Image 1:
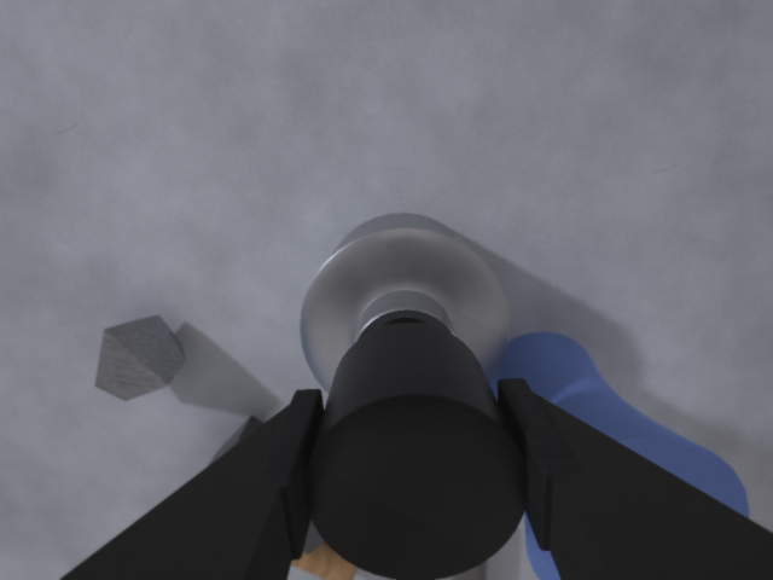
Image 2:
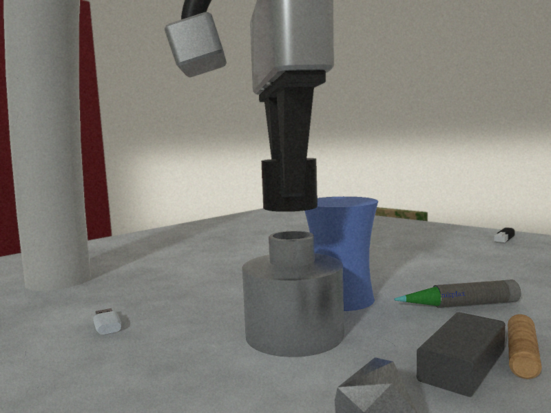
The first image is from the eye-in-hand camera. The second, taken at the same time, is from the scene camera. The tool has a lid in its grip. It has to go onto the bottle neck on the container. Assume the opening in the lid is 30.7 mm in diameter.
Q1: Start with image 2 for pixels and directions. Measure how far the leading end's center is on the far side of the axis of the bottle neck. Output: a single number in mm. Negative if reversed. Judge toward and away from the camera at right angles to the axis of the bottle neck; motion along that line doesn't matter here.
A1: 0.0
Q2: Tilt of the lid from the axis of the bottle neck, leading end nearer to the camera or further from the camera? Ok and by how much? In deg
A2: 0.0°
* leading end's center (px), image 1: [408, 395]
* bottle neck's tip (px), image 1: [406, 360]
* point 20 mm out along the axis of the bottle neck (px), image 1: [409, 398]
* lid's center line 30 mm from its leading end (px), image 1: [415, 489]
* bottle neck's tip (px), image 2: [291, 235]
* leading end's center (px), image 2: [290, 207]
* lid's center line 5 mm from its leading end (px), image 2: [290, 199]
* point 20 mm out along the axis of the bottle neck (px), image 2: [290, 205]
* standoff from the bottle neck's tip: 18.6 mm
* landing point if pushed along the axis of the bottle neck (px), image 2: [291, 235]
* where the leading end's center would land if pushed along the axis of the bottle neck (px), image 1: [406, 360]
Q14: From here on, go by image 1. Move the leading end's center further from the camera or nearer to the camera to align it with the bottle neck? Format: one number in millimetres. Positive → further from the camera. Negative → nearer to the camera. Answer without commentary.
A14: 0.0
